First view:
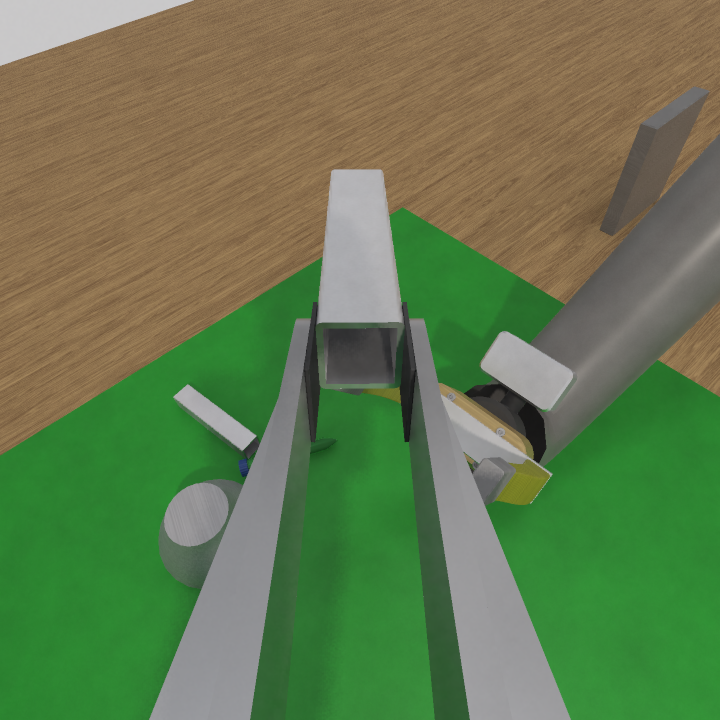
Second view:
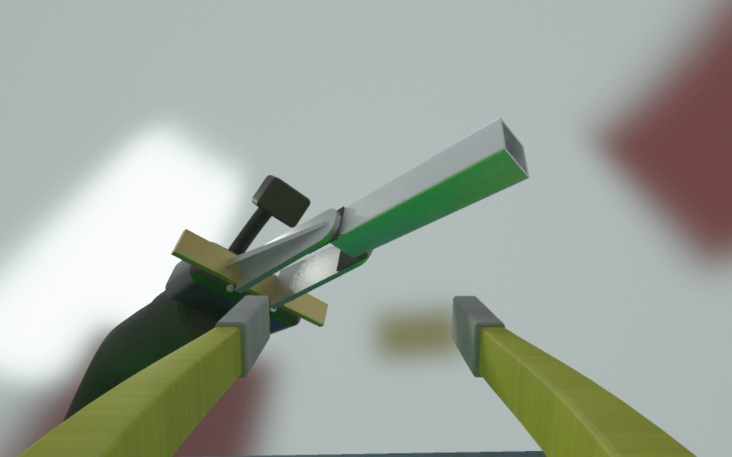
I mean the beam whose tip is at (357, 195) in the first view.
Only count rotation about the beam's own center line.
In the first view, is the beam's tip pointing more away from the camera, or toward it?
Away
